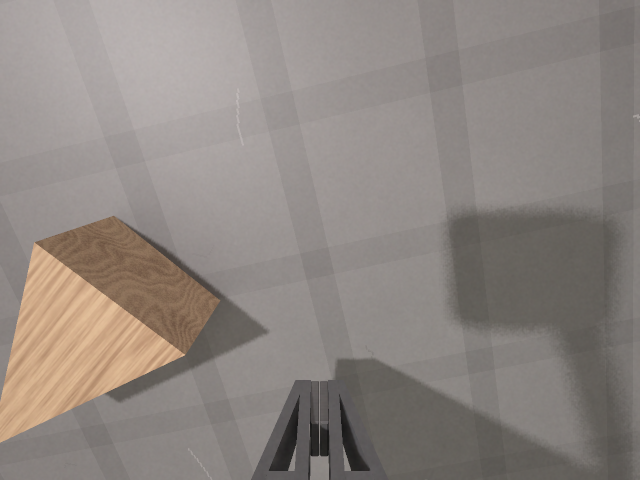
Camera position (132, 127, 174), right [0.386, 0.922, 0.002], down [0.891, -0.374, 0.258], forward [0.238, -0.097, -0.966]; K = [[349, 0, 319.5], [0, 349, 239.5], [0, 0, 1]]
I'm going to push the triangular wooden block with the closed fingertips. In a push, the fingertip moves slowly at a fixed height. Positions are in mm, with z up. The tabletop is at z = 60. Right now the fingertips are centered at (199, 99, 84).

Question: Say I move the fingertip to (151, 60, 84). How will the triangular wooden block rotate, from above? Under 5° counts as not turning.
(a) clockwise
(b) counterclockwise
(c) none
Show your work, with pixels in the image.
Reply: The push goes from (319, 396) to (124, 308).
In the image, it goes mostly left.
The center of mass is at (106, 322). Projected to the push's height, it's at (91, 335).
The push's line passes above the center of mass.
Pushing left, above the center of mass, turns it counterclockwise.
Answer: b
